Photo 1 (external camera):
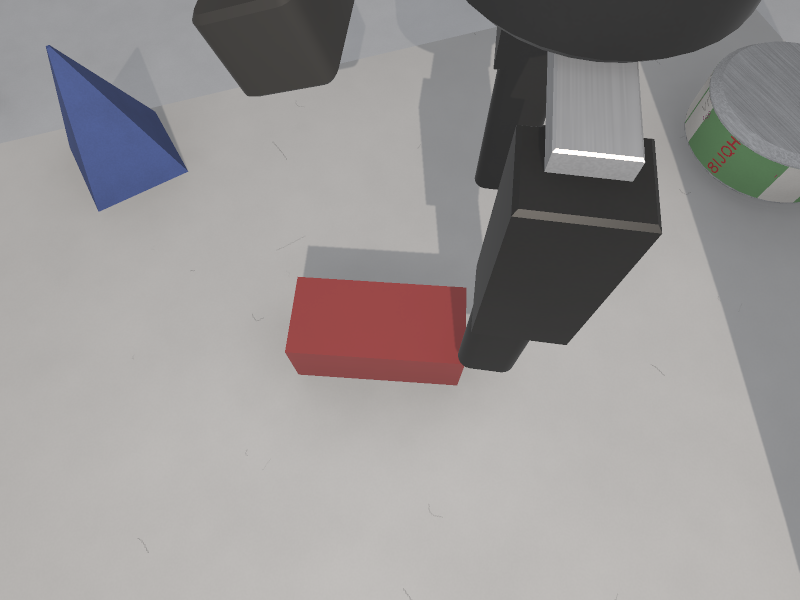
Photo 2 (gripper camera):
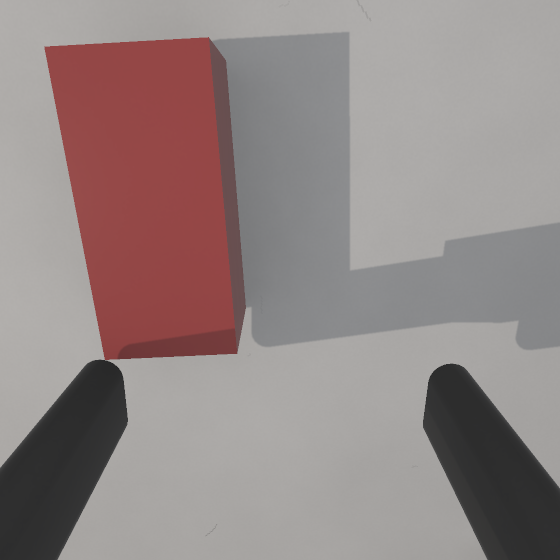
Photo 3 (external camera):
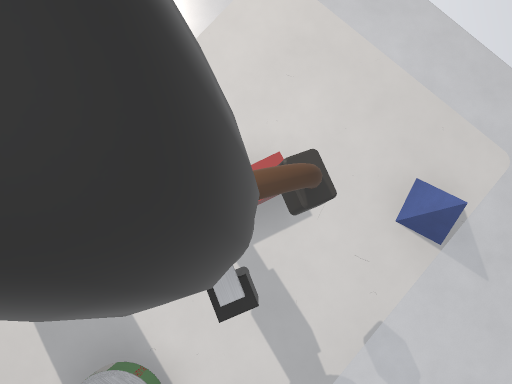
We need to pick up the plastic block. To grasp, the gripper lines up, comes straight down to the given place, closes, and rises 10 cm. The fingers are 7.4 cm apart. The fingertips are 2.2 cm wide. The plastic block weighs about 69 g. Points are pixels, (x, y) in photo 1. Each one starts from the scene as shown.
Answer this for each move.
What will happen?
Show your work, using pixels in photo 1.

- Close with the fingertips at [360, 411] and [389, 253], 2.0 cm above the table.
Way in: clear.
The fingers overlap it by 1.1 cm from their tips.
Width at the pads: 3.4 cm
Once gripped, the pads press on it about 5° from head-on.
Weight: about 69 g
Center of mass: [379, 332], 0.2 cm horizontally from the middle of where it's gripped
The pads can hold that.
Answer: It's held firmly, and lifts cleanly.

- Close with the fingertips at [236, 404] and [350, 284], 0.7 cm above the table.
Way in: clear.
The fingers overlap it by 2.5 cm from their tips.
They meet a corner or a slope.
That's too steep for friction to hold.
Answer: It slips out as the fingers close.

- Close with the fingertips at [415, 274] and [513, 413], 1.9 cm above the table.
Way in: clear.
The fingers overlap it by 1.2 cm from their tips.
They meet a corner or a slope.
That's too steep for friction to hold.
Answer: It slips out as the fingers close.
